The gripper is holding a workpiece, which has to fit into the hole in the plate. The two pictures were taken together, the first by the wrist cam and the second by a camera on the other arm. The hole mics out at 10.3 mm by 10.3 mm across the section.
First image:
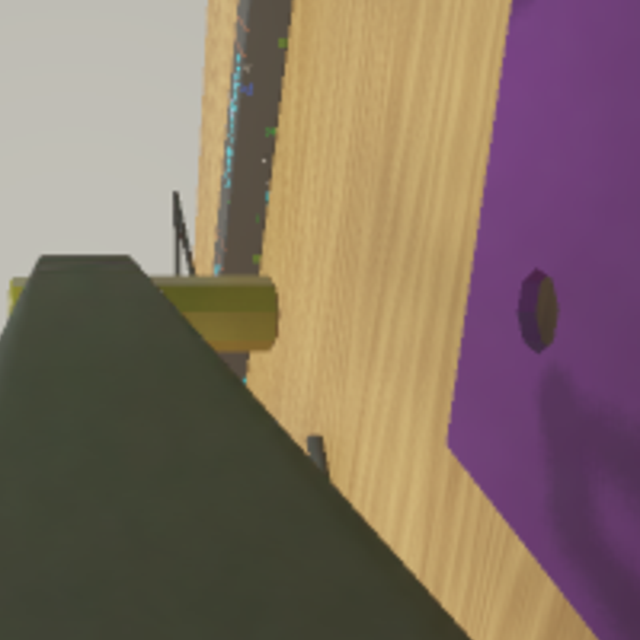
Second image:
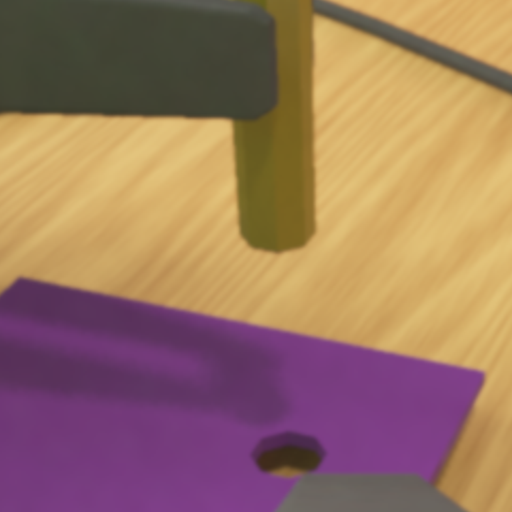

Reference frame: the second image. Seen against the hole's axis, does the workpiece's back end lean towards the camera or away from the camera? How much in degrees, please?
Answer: 0 degrees

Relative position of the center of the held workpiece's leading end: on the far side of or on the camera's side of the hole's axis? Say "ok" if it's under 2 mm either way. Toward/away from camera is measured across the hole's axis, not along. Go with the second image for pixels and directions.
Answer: ok
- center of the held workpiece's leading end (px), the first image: (271, 313)
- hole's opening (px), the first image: (537, 311)
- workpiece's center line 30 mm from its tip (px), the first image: (34, 314)
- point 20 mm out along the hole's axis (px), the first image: (380, 311)
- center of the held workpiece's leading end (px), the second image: (277, 236)
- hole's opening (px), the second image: (288, 454)
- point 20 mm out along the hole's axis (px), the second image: (283, 333)
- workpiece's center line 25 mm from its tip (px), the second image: (269, 30)
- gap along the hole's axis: 33.9 mm
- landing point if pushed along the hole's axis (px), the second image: (286, 453)
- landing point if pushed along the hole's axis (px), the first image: (538, 312)
